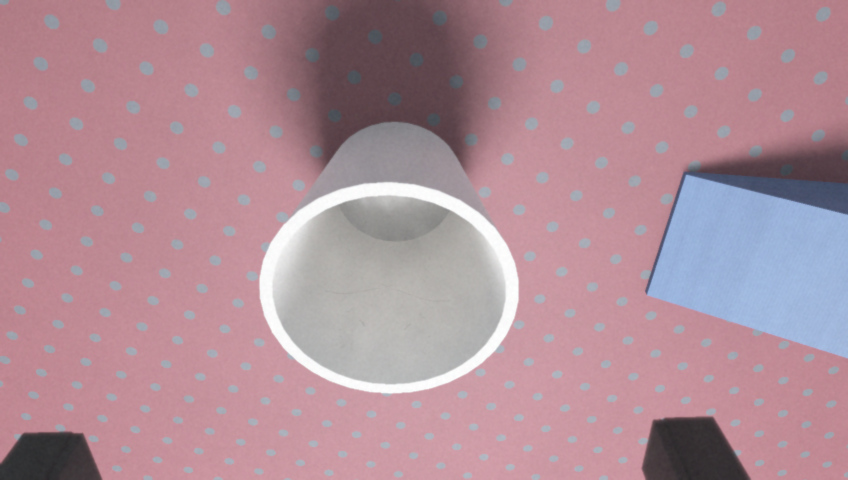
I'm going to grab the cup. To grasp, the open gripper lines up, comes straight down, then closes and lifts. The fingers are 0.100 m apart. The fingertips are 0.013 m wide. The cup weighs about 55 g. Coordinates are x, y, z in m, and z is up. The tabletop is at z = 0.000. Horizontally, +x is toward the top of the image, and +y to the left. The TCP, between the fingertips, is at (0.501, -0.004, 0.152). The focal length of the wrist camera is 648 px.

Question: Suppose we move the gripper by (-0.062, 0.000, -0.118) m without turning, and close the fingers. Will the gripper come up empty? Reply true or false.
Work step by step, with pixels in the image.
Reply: Open fingertips: (265, 319) and (524, 313)
Their height above the table: 0.034 m
Way in: clear.
The fingers overlap it by 0.042 m from their tips.
They only catch its edge, so the first finger pushes it aside.
Answer: true
